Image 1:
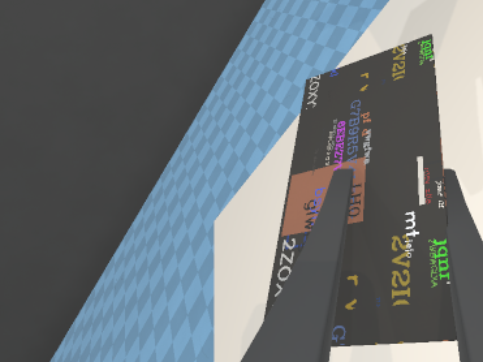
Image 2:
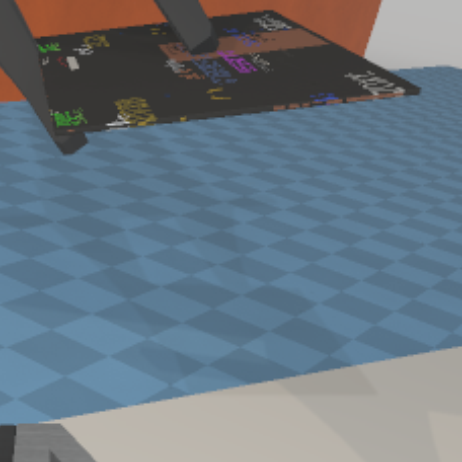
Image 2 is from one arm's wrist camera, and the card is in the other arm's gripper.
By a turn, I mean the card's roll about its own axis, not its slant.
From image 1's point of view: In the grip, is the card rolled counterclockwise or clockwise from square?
counterclockwise

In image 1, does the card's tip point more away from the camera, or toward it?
away

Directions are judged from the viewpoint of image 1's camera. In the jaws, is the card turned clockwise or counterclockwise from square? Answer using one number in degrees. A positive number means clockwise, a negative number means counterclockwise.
-29

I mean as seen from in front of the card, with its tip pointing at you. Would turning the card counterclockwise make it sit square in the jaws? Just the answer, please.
yes
